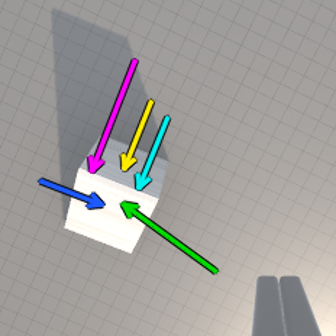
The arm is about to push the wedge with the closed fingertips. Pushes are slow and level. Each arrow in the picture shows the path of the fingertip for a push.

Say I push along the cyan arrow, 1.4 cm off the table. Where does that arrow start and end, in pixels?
From [167, 118] to [138, 187]

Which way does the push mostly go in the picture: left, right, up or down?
down

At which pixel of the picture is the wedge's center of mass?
[116, 192]

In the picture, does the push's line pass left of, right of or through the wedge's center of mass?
Right of it

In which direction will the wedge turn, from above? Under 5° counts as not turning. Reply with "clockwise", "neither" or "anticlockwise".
clockwise
